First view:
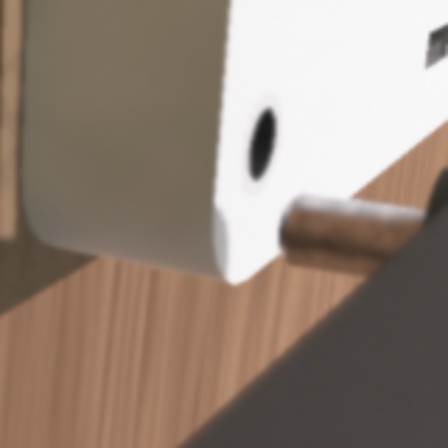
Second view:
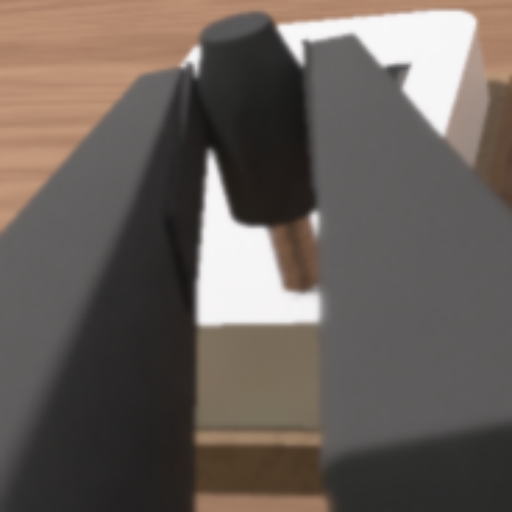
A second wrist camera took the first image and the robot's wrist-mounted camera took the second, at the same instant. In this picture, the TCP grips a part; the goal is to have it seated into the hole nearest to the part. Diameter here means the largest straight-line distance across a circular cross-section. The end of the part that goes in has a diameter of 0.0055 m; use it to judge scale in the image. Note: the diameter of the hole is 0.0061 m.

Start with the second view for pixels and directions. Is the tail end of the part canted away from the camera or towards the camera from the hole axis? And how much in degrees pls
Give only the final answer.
1.9° away

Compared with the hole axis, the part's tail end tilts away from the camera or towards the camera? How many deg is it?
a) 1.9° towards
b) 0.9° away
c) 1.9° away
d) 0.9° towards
c

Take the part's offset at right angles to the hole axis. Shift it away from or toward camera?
Away

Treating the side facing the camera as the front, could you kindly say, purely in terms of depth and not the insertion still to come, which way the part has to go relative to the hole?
Toward the back

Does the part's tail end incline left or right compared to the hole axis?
Left

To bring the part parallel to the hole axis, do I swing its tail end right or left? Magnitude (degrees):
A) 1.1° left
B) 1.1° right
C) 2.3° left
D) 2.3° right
D
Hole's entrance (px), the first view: [262, 144]
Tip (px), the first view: [286, 227]
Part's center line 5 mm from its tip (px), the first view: [354, 237]
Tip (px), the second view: [305, 285]
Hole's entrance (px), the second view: [313, 279]
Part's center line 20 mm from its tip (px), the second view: [262, 126]
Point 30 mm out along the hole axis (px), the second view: [263, 57]
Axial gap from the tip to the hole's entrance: 6.0 mm
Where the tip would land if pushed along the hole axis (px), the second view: [315, 330]
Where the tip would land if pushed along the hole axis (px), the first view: [205, 210]
